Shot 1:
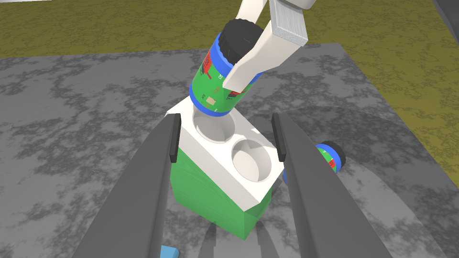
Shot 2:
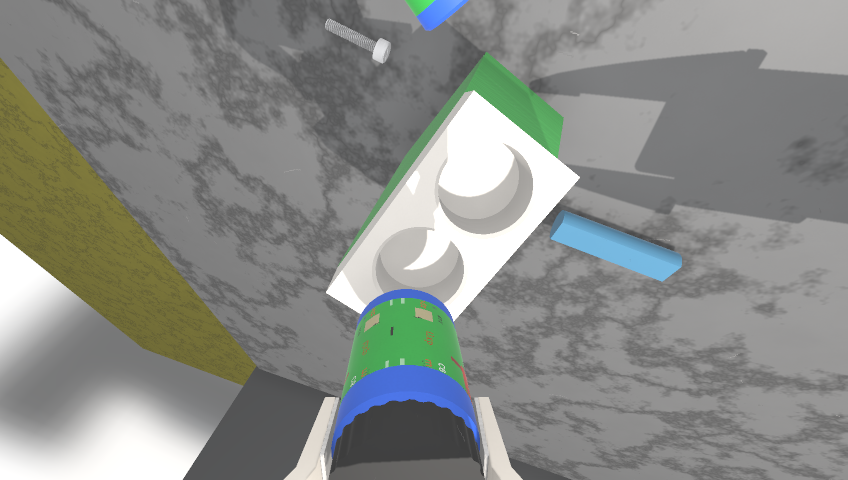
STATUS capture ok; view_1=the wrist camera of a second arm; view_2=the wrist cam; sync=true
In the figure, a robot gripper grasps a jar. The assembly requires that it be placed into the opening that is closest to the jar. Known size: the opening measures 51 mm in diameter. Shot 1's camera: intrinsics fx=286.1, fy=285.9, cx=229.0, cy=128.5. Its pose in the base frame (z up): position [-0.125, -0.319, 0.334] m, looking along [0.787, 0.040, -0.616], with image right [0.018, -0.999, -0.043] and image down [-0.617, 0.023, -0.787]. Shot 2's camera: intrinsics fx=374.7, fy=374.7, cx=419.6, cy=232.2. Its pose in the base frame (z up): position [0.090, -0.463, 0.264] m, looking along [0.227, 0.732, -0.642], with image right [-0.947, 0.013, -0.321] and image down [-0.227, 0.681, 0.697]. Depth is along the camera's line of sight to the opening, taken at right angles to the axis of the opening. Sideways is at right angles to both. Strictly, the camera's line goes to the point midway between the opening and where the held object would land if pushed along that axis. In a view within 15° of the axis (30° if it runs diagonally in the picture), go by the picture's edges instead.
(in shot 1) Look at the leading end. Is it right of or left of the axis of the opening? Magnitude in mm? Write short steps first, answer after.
Leading end at (211, 96), opening at (215, 122)
Gap along the axis ≈ 30.6 mm
Pushed straight in, it lands at (200, 112)
Its miss has a component of 17.5 px left
Scale that way ≈ 0.89 px/mm
Offset = 17.5 / 0.89 = 19.7 mm
Final answer: Left, 19.7 mm
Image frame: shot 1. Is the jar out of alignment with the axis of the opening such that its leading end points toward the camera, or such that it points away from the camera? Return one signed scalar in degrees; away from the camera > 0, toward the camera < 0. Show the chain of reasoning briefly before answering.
If it were straight, the jar would be seen about 43° from end-on
It's seen about 41° from end-on
Its back end leans 43 - 41 = 2° toward the camera, so its leading end points away from the camera
Final answer: +2
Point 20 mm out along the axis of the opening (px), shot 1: (222, 112)
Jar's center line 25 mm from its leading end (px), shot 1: (221, 82)
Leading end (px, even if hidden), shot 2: (405, 330)
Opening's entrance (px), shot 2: (419, 272)
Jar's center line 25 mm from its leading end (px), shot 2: (406, 362)
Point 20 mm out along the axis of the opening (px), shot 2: (420, 288)
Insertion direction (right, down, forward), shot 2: [-0.01, -0.33, 0.95]
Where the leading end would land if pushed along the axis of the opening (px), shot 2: (407, 300)
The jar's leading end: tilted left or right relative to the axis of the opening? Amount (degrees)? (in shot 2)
Left, 2°
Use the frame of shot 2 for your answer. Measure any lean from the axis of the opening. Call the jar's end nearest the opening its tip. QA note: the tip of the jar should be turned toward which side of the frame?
Right
